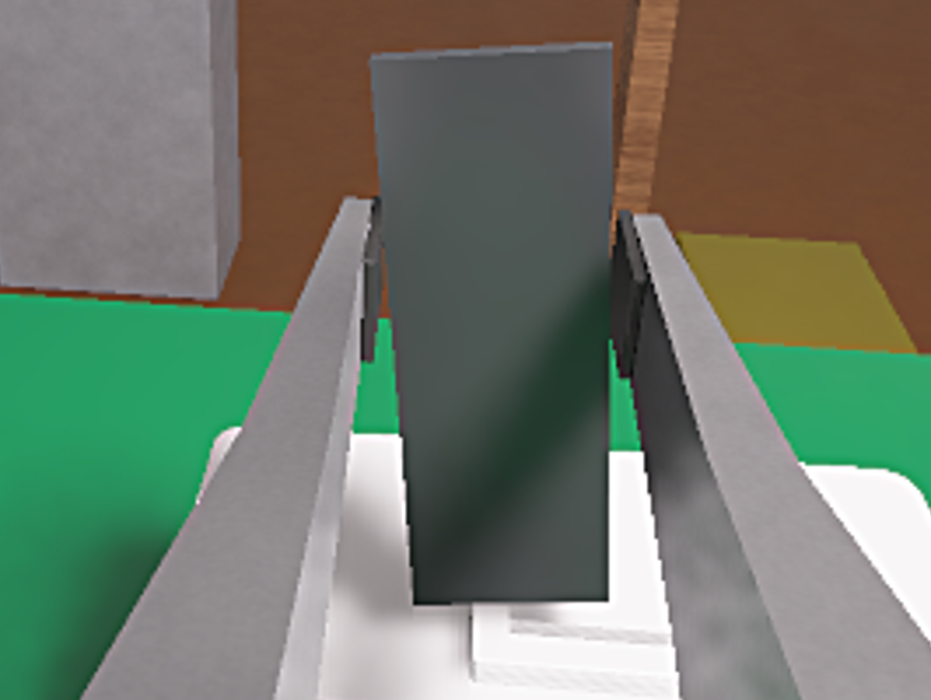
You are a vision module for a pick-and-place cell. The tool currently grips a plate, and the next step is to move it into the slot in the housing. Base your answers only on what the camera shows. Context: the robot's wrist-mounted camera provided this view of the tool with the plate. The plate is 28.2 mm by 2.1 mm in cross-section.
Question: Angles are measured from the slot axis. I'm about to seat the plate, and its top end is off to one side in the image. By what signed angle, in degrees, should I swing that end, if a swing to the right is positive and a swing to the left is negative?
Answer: 6°
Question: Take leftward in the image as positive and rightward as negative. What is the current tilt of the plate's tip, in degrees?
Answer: -6°
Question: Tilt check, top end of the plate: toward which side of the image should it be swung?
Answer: Right
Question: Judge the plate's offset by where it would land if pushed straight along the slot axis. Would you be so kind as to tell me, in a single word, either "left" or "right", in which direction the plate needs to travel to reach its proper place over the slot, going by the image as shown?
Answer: right
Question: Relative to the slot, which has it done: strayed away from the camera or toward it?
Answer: toward
